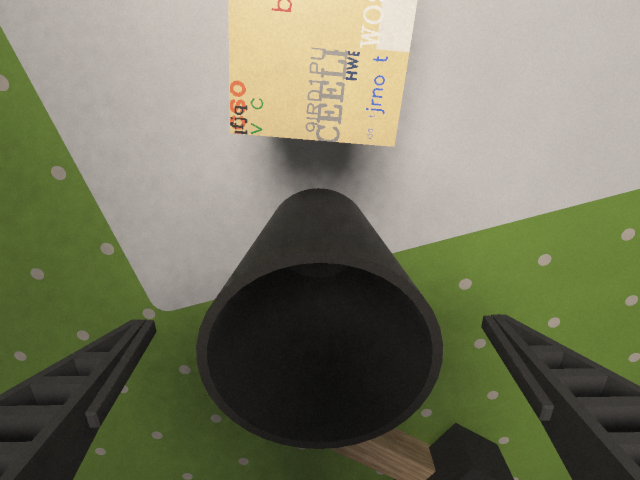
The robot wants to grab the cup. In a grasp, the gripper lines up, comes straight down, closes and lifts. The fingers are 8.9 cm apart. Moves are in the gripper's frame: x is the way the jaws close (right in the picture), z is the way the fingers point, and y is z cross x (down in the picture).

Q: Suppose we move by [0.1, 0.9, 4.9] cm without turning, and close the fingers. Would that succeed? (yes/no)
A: yes

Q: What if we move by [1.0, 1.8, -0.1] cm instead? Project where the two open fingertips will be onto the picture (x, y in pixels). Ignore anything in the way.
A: [201, 376] and [507, 372]

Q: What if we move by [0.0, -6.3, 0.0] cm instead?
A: [103, 77] and [527, 73]

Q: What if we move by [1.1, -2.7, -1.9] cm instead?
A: [154, 271] and [594, 265]

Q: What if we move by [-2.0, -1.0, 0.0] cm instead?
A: [72, 294] and [411, 289]

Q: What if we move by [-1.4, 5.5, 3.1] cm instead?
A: [173, 392] and [395, 389]

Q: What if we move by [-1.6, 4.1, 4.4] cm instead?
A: [172, 343] and [386, 340]

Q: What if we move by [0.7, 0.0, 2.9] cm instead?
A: [207, 273] and [468, 270]

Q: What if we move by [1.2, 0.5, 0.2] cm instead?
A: [205, 335] and [519, 331]
